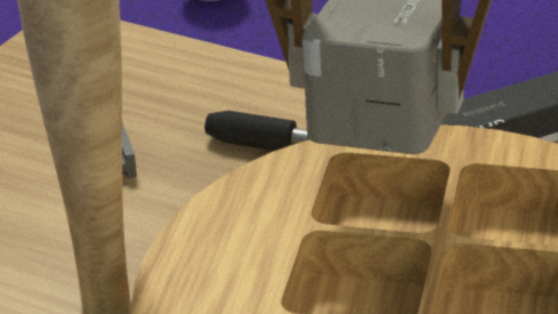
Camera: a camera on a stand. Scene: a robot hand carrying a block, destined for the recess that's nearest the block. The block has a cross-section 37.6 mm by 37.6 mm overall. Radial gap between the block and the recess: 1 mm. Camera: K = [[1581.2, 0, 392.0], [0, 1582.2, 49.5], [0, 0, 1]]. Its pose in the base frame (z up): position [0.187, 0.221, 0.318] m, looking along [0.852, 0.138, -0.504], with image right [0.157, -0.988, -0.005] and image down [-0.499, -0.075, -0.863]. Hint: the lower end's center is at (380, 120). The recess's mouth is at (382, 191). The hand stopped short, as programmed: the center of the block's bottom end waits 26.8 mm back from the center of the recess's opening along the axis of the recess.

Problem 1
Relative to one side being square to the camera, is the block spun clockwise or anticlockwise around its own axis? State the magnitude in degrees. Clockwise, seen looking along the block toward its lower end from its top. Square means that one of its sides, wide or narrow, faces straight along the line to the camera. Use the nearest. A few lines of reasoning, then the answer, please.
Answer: Across its lower end, its midline runs from (324, 114) to (438, 127)
Square to the camera, that would run from (321, 122) to (439, 119)
So it's rolled about 17° clockwise
So: Clockwise, 17°
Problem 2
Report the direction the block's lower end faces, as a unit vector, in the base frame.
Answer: [-0.08, -0.03, -1.00]
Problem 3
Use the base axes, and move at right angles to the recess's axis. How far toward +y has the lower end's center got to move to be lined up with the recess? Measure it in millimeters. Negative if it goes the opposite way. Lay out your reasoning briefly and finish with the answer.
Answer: Move to the right ≈ 0.2 mm, along [0.17, -0.99, 0.00]
Move away from the viewer ≈ 0.9 mm, along [0.99, 0.17, 0.00]
y: 0.2 × -0.99 + 0.9 × 0.17 = 0.0 mm
So: 0.0
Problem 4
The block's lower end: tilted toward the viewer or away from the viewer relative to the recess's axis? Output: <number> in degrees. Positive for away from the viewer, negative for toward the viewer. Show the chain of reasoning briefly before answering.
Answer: If it were straight, the block would be seen about 57° from end-on
It's seen about 62° from end-on
Its top leans 62 - 57 = 5° away from the viewer, so its lower end points toward the viewer
So: -5
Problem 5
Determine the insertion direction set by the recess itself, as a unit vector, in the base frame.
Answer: [0.00, 0.00, -1.00]
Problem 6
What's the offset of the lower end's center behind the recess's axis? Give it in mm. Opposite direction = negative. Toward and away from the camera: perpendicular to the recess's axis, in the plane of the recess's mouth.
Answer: -0.9
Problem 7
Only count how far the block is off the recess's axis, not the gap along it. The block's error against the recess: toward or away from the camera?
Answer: Toward
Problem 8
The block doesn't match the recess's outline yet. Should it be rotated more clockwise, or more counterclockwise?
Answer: It should be rotated more counterclockwise.
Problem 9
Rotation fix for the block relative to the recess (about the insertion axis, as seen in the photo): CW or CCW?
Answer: CCW
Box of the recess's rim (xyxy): [307, 150, 452, 234]
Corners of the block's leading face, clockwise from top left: (341, 88), (452, 100), (423, 156), (305, 141)
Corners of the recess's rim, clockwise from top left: (332, 150), (452, 161), (436, 234), (307, 222)
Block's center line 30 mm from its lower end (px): (378, 31)
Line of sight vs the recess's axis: 55°
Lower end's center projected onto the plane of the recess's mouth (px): (381, 192)
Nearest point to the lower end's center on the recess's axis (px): (381, 119)
